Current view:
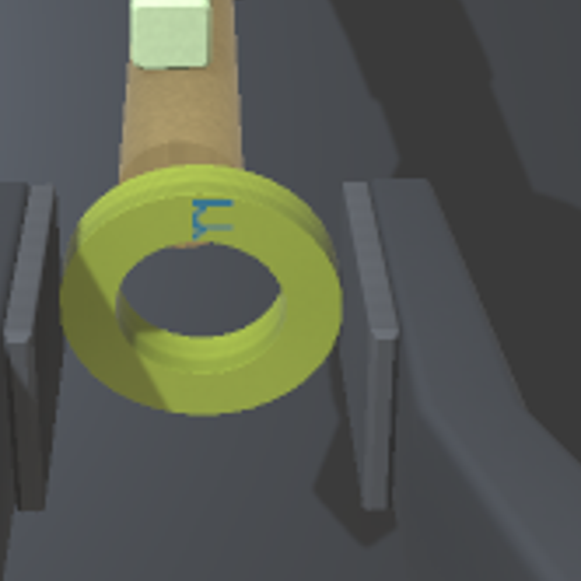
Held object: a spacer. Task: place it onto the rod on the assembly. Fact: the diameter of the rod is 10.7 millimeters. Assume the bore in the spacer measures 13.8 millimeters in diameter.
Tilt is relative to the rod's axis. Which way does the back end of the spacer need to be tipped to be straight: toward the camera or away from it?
The back end needs to be tipped toward the camera.

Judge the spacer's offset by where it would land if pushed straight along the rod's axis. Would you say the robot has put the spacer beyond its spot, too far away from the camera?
Yes

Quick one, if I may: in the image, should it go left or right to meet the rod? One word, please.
left

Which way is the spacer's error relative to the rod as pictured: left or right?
Right
